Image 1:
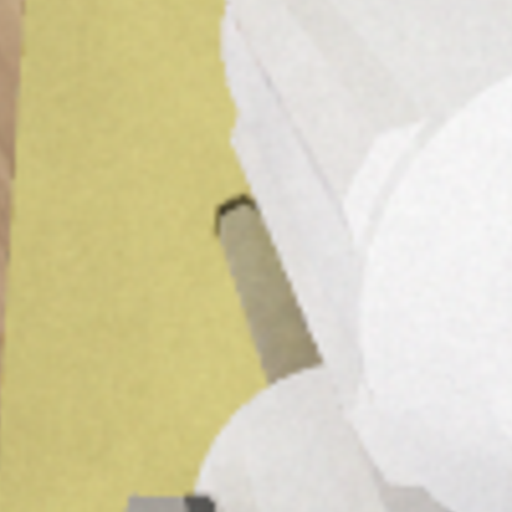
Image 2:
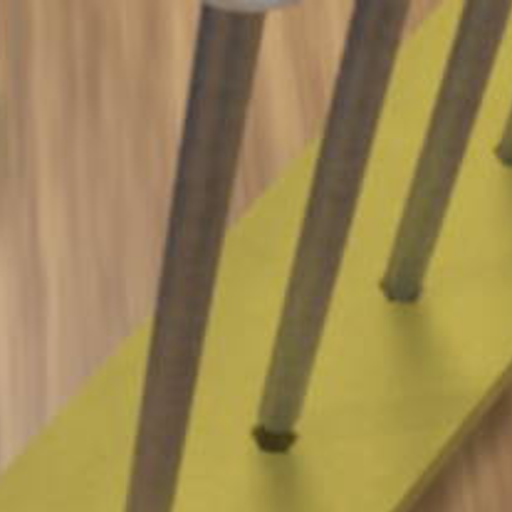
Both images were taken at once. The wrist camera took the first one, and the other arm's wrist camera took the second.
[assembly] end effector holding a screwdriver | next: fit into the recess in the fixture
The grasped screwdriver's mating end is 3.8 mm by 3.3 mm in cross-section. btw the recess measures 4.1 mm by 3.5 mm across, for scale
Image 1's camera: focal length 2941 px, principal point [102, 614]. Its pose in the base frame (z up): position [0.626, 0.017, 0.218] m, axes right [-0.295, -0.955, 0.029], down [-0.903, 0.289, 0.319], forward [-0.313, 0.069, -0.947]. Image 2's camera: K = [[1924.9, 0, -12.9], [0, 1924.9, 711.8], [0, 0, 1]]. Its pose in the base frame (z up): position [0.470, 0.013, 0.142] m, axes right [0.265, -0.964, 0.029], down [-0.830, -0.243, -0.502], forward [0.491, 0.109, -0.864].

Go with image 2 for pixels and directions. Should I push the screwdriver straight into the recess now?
Yes. It's lined up and straight, so guide it straight in.
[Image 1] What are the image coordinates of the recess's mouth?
[241, 222]
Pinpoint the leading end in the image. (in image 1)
[243, 228]
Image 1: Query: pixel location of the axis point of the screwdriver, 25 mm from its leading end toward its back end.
[271, 304]
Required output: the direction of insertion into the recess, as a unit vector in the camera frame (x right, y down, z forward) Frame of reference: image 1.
[-0.03, -0.32, 0.95]
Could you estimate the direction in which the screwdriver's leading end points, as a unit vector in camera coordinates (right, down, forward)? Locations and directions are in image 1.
[-0.03, -0.32, 0.95]
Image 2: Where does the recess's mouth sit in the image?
[274, 434]
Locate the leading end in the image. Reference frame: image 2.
[277, 418]
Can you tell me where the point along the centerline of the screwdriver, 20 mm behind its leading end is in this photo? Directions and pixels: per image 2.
[317, 259]
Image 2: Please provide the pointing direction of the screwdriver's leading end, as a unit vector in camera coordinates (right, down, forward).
[-0.03, 0.50, 0.86]
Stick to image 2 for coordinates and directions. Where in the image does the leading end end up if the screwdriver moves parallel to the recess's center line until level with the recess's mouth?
[273, 434]
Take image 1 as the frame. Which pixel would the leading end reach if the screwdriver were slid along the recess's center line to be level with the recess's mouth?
[240, 222]
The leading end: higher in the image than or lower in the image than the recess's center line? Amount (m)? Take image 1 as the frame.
0.0000 m
